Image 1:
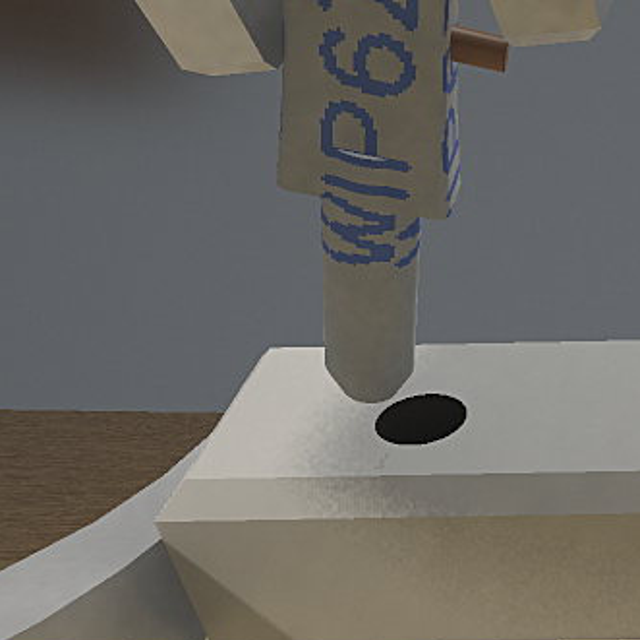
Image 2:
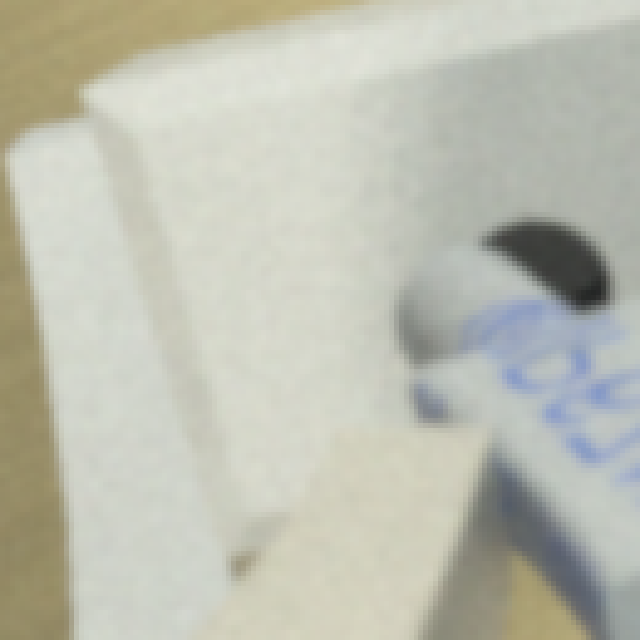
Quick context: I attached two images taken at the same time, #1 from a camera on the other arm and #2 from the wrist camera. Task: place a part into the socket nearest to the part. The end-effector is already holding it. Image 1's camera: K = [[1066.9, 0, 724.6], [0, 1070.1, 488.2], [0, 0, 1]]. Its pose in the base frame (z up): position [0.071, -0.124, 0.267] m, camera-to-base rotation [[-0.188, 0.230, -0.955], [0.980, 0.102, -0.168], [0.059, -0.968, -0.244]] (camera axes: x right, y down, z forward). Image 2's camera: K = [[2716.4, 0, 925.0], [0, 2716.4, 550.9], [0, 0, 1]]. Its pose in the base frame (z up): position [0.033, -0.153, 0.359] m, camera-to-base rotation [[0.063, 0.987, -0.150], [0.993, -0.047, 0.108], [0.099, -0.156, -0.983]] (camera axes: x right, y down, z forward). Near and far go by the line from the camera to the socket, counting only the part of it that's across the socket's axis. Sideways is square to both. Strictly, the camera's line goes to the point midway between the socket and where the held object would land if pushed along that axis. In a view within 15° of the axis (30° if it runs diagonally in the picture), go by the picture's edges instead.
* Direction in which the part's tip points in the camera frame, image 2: [-0.38, -0.29, 0.88]
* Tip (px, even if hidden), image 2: (453, 306)
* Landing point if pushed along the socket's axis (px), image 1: (377, 414)
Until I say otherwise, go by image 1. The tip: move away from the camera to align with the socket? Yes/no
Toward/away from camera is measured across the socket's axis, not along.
No
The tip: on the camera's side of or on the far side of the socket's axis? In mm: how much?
1.8 mm to the far side
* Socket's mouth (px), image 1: (421, 418)
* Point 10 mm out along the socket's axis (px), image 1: (388, 284)
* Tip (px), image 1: (369, 385)
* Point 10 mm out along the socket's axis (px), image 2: (531, 343)
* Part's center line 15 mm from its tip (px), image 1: (371, 184)
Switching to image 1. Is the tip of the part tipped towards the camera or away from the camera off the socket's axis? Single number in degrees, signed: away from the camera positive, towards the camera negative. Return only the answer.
11
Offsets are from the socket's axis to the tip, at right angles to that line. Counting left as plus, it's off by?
2.7 mm
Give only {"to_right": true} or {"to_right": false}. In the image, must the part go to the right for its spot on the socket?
{"to_right": true}
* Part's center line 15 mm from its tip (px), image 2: (554, 400)
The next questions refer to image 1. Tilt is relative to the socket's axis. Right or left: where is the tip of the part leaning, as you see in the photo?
left
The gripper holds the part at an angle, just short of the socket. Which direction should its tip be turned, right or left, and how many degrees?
Right, 12 degrees
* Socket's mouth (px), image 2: (537, 294)
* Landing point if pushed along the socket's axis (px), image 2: (456, 296)
